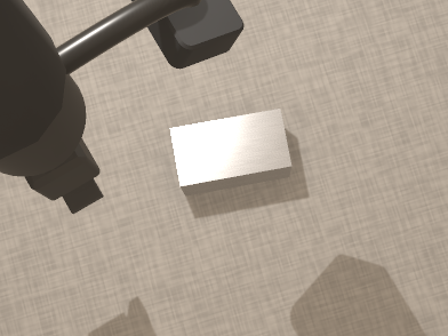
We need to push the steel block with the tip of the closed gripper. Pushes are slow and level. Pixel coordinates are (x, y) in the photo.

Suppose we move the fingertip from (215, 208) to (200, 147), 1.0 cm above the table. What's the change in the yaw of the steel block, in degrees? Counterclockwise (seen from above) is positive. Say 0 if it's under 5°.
-48
